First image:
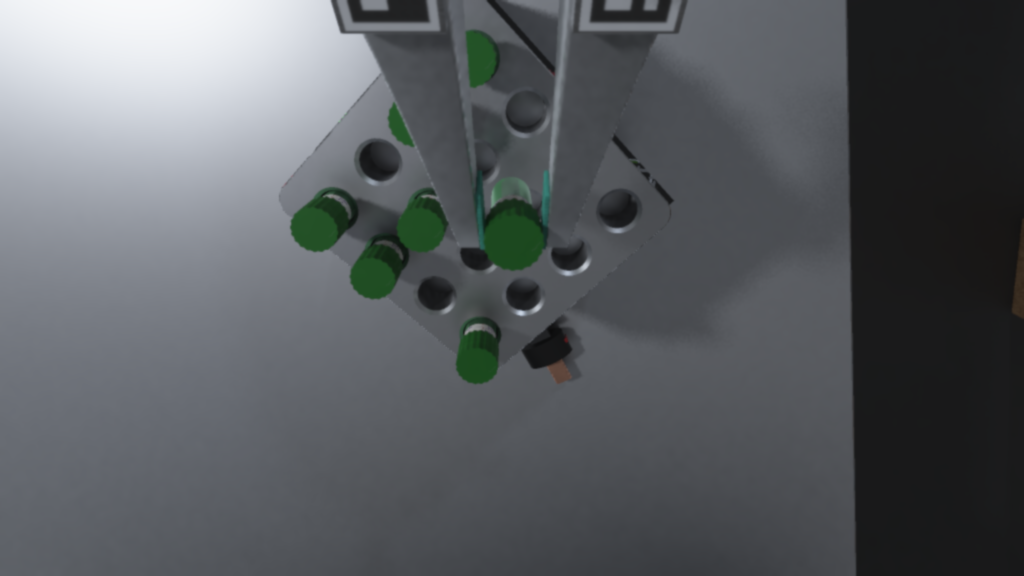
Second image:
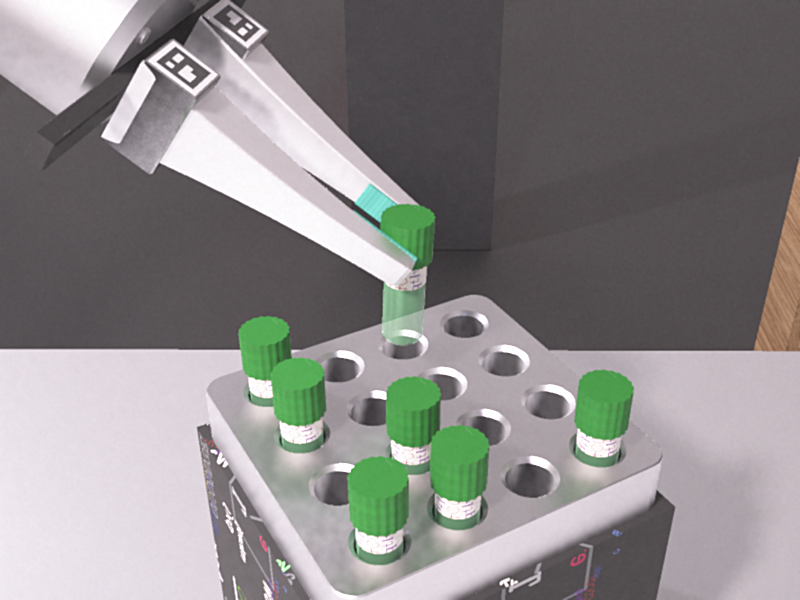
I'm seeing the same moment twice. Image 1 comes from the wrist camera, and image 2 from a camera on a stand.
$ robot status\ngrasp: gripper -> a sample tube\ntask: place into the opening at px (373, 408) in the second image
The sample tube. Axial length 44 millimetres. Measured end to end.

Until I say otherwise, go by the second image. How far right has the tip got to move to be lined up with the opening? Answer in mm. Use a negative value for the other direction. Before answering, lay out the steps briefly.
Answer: Tip at [402, 334], opening at [373, 408]
Gap along the axis ≈ 22.0 mm
Pushed straight in, it lands at [402, 387]
Its miss has a component of 29.1 px right
Scale that way ≈ 2.99 px/mm
Offset = 29.1 / 2.99 = 9.7 mm
=> -9.7
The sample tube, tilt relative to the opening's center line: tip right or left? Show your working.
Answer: Tip at [402, 334]
30 mm back along its center line: [406, 255]
If it were straight, that would be at [401, 256]
The difference has a component of 4.4 px right
At about 3.23 px/mm, that's 4.4 / 3.23 = 1.4 mm
Its rear end leans asin(1.4 / 30) = 3° that way, so its tip points left
=> left
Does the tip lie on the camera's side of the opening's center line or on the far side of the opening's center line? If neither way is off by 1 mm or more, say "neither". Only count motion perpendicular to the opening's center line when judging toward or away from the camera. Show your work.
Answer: The second image: tip at [402, 334], opening at [373, 408]
The first image: tip at [511, 195], opening at [476, 163]
Let g be the gap along the axis, d the offset away from the second image's camera, and s the offset to the right in the second image
s ≈ 9.7 mm
In the second image it looks 23.5 mm out along the axis: 0.77 g + 0.64 d - 0.01 s = 23.5
In the first image it looks 14.2 mm across the axis (right is positive): 0.83 d + 0.55 s = 14.2
Solving: g = 21.8 mm, d = 10.7 mm
=> far side
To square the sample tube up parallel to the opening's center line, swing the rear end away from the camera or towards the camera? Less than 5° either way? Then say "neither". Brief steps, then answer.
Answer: If it were straight, the sample tube would be seen about 54° from end-on
It's seen about 55° from end-on
Its rear end leans 55 - 54 = 1° away from the camera, so its tip points towards the camera
=> neither
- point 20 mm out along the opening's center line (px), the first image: [473, 175]
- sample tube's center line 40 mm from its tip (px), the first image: [513, 238]
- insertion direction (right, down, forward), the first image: [-0.01, -0.40, 0.92]
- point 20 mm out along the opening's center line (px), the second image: [372, 359]
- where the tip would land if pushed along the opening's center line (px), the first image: [511, 180]
